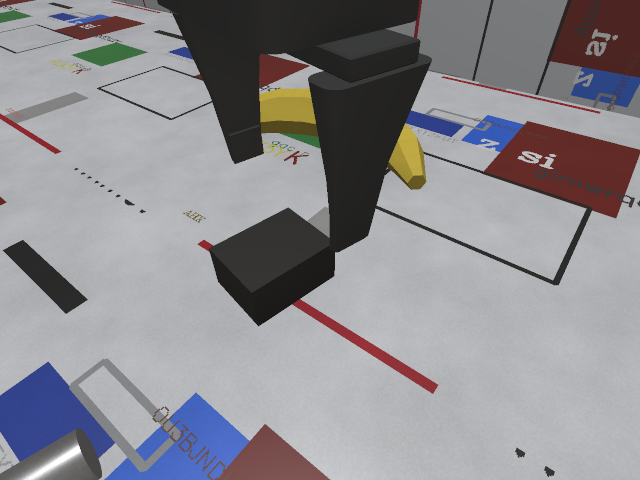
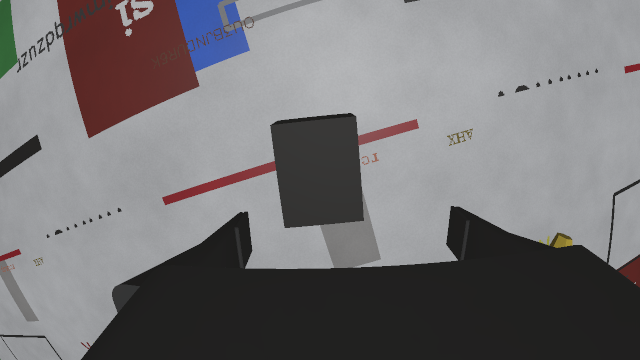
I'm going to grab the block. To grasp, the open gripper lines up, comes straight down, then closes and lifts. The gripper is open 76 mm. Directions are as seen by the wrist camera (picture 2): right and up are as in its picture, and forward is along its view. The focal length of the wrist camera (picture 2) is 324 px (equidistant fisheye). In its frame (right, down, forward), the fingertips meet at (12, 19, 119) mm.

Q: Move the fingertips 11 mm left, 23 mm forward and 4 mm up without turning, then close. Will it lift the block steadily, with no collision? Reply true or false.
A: true

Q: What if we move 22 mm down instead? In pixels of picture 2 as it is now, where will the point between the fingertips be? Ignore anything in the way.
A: (350, 287)

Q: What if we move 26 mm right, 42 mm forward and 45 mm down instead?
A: (391, 299)

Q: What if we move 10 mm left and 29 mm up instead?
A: (325, 150)

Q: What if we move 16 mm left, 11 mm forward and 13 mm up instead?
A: (309, 194)

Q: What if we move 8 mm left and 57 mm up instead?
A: (330, 77)

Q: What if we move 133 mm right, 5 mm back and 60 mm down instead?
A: (595, 329)

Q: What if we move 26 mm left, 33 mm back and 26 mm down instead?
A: (271, 333)
